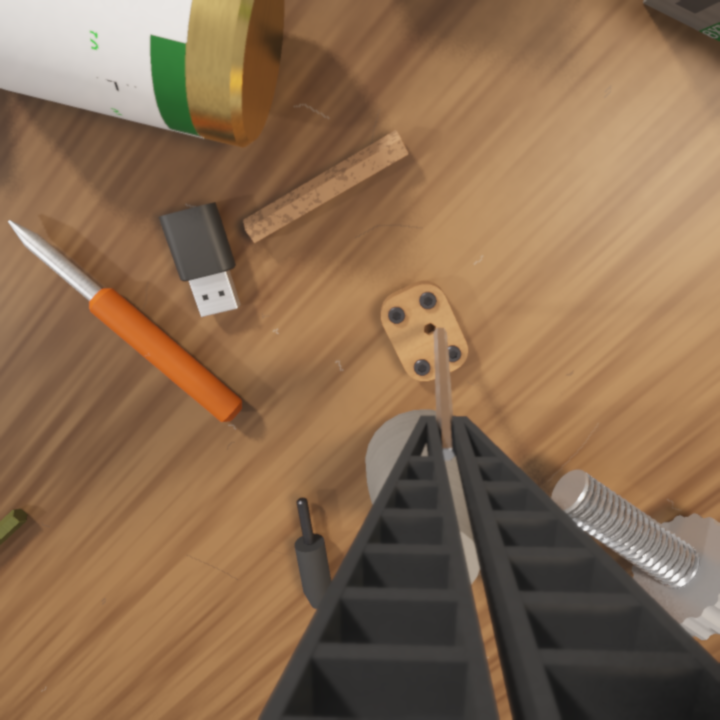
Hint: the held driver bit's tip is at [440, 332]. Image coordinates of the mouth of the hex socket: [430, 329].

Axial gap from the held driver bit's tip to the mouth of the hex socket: 7.9 mm

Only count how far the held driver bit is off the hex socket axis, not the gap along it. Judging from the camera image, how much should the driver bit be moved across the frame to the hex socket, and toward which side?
2.7 mm toward the left

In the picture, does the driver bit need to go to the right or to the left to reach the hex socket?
It needs to go to the left.
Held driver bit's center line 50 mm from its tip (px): [446, 441]
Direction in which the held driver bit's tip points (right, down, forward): [0.09, -0.53, 0.84]

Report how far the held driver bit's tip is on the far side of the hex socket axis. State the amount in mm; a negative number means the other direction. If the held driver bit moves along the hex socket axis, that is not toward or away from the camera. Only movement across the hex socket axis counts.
-0.5
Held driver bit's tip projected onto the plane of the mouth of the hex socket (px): [438, 325]

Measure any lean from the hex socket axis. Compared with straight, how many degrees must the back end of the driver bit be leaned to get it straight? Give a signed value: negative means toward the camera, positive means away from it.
-12°

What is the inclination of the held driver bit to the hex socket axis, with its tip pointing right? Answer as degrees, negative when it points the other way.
+7
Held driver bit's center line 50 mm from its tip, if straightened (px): [460, 396]
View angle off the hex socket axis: 16°
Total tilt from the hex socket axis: 13°
